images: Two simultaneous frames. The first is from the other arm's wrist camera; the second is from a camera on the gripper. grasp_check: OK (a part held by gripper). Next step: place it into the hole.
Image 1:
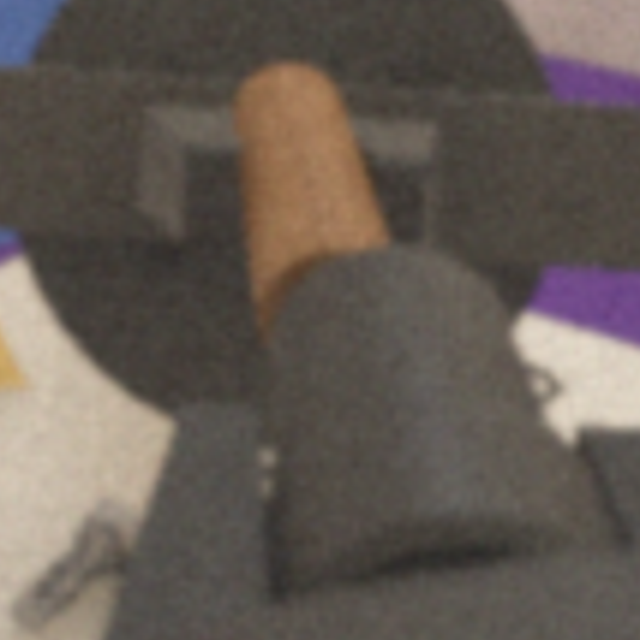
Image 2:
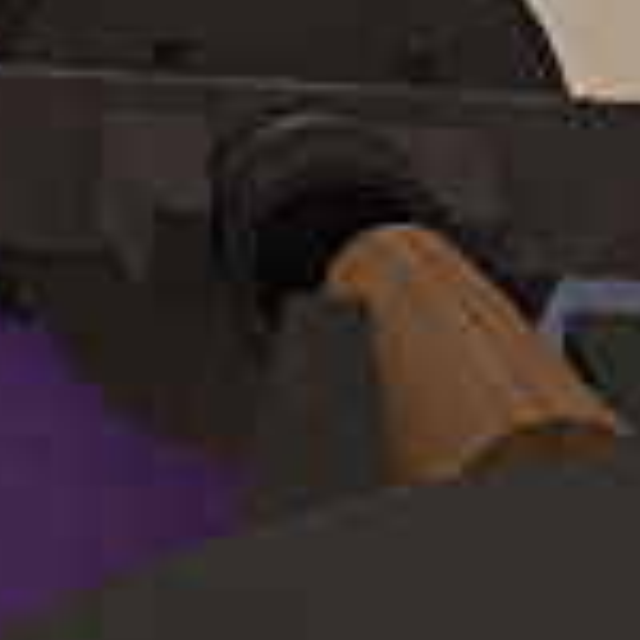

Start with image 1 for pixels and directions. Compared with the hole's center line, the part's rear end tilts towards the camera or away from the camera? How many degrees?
away, 0.2°
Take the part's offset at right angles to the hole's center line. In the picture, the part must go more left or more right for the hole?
More right
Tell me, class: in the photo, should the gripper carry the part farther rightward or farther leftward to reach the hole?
It should carry it farther rightward.
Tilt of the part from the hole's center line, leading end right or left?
right
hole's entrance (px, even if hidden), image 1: (391, 355)
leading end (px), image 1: (333, 317)
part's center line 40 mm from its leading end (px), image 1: (294, 145)
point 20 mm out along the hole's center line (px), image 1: (367, 246)
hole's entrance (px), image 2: (342, 276)
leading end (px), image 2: (400, 303)
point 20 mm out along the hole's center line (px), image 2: (368, 336)
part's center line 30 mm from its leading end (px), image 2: (479, 422)
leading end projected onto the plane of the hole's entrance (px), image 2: (389, 285)
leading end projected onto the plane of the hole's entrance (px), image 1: (340, 358)
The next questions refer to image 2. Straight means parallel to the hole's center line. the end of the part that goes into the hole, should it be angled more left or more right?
right
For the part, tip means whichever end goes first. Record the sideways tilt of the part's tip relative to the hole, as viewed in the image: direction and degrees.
Left, 2.0°
